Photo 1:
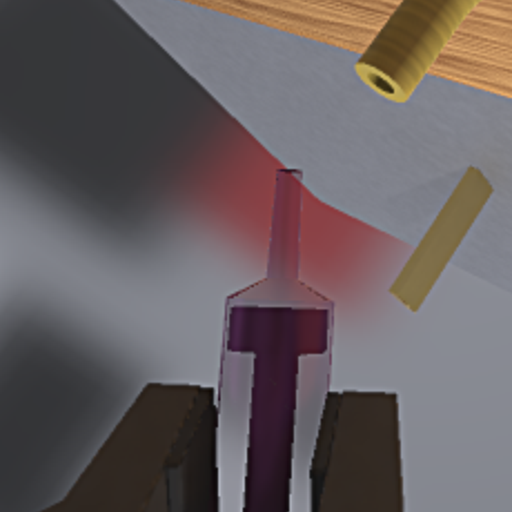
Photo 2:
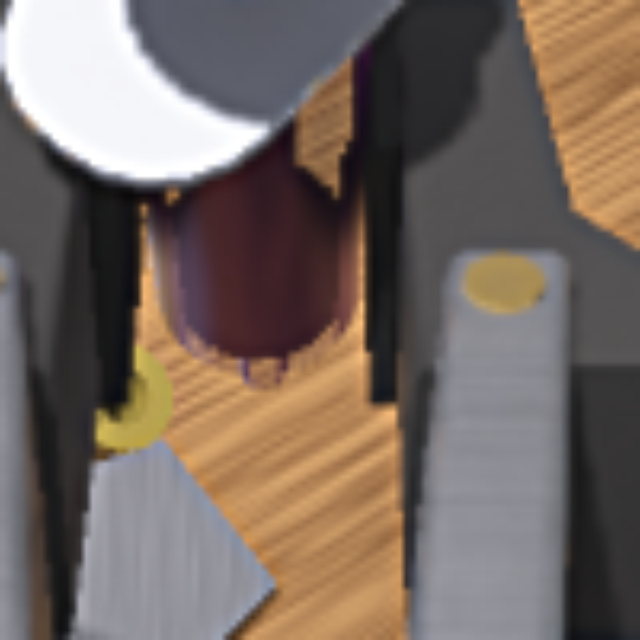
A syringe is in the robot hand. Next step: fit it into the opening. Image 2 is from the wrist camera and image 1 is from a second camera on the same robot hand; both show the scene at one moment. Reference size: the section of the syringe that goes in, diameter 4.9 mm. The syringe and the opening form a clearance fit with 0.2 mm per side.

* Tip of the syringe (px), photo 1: [289, 170]
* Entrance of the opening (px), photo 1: [380, 83]
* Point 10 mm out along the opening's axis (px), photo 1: [345, 132]
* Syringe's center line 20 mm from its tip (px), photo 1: [280, 304]
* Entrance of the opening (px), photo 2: [123, 396]
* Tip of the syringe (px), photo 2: [263, 369]
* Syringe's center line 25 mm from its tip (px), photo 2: [256, 250]
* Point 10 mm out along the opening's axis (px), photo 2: [174, 378]
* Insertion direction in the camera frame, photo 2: [-0.51, 0.25, 0.82]
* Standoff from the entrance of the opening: 19.9 mm
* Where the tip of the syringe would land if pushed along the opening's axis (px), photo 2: [157, 405]
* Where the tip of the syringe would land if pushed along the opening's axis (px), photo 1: [362, 71]
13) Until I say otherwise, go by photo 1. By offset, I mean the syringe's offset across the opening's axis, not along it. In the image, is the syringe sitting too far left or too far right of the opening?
Left
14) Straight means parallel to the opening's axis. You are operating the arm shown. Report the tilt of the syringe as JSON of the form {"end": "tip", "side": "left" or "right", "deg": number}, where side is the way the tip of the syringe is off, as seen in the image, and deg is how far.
{"end": "tip", "side": "left", "deg": 32}
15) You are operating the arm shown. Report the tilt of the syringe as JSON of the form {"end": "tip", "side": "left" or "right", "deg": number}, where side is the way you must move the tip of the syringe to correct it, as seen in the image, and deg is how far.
{"end": "tip", "side": "right", "deg": 32}
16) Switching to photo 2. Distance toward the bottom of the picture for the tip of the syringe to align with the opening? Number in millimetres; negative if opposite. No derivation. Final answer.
-1.9
